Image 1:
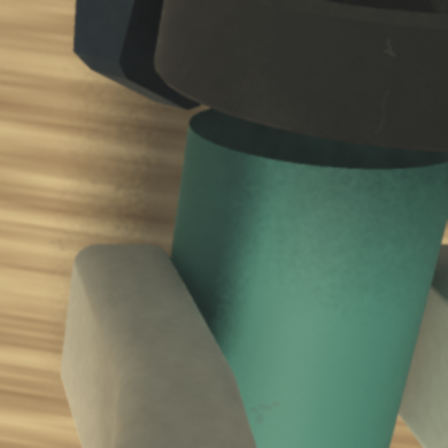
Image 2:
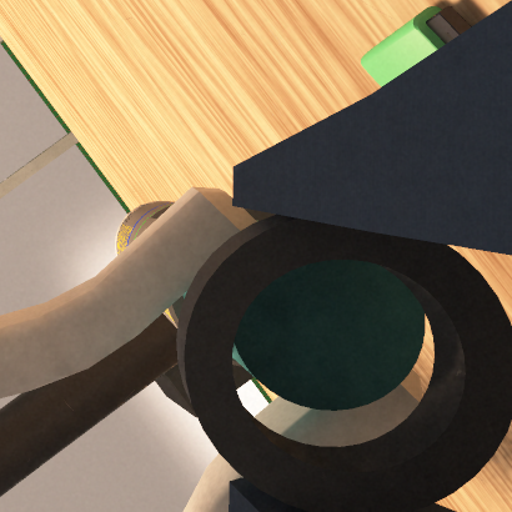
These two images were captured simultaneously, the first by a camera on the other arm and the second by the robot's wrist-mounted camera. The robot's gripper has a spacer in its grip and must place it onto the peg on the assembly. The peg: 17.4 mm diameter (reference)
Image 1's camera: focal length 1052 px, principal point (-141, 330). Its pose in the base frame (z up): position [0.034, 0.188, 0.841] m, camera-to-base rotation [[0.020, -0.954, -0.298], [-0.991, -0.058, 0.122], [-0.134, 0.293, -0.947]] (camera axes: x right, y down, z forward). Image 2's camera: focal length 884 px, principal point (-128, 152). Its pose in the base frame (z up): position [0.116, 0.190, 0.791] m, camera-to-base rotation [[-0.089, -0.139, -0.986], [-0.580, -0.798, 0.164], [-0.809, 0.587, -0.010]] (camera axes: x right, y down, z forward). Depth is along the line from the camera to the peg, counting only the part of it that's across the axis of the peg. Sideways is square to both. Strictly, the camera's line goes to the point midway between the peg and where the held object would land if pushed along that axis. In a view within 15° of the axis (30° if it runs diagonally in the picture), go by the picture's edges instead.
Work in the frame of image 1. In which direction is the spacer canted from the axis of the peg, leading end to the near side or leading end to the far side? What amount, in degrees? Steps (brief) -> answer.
If it were straight, the spacer would be seen about 79° from end-on
It's seen about 76° from end-on
Its back end leans 79 - 76 = 3° to the near side, so its leading end points to the far side
Final answer: 3 degrees to the far side
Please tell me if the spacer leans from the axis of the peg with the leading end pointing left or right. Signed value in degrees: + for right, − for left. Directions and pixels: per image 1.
-3
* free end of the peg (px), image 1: (321, 131)
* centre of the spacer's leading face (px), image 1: (360, 86)
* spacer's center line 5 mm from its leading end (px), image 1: (381, 7)
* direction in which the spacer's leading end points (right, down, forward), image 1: [-0.03, 0.88, 0.48]
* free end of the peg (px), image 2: (325, 318)
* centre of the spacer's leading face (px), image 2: (324, 348)
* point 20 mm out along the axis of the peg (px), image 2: (405, 354)
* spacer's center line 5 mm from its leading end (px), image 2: (340, 361)
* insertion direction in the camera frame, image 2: [0.20, 0.05, 0.98]
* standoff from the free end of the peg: 3.6 mm
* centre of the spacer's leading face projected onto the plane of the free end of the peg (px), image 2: (313, 342)
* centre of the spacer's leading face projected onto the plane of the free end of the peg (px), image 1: (349, 141)
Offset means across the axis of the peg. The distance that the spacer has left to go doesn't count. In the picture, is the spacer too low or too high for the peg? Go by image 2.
It's too low in the picture.
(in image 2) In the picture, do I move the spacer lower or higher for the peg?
Move it higher in the picture.
